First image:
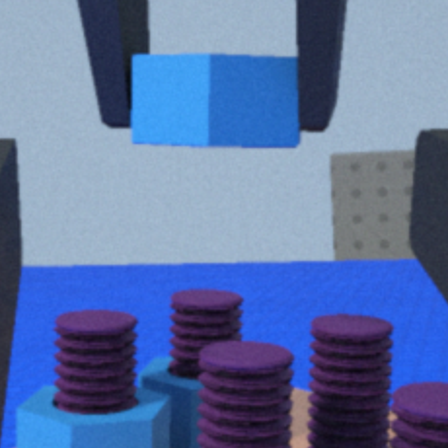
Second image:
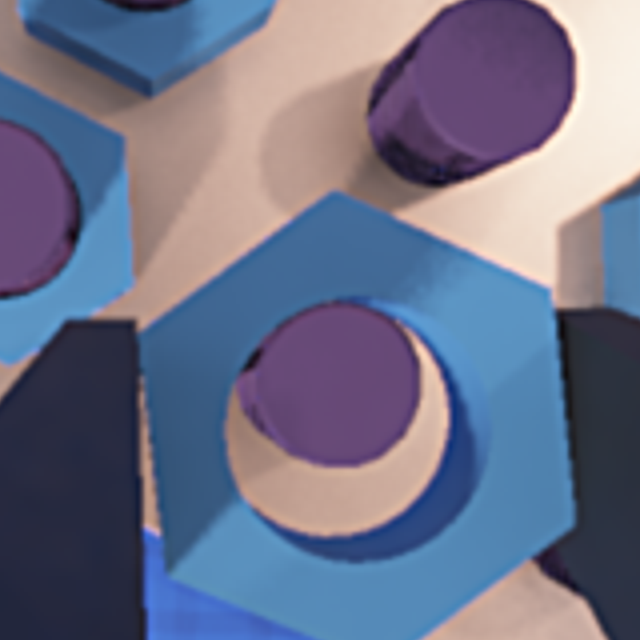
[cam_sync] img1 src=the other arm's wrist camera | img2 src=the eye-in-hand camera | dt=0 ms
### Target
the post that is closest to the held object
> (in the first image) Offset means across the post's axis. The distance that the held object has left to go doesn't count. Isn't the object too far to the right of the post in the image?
No
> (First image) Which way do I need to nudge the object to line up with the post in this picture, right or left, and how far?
Right, 6.5 mm
